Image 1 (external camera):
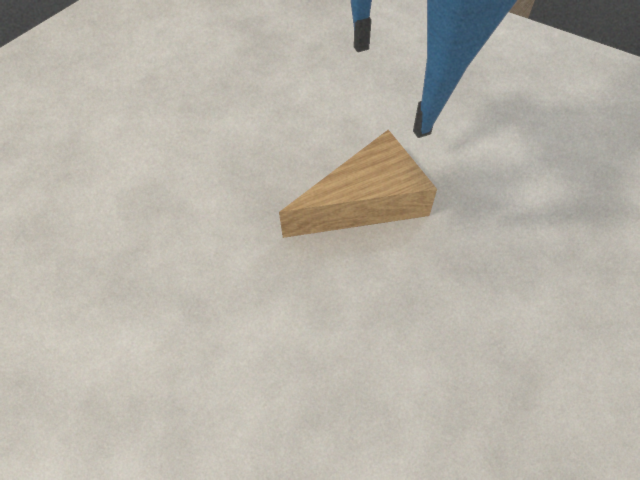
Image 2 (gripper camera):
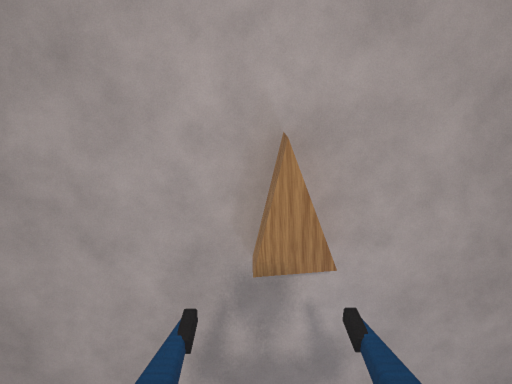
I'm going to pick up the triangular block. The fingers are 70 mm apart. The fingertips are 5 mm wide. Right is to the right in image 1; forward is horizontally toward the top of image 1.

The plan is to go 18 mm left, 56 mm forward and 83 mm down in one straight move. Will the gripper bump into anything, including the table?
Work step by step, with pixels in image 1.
Path of the gripper's tip: (389, 87) to (349, 126)
Height above the table: 139 mm to 56 mm
Nothing is in the way.
Answer: No
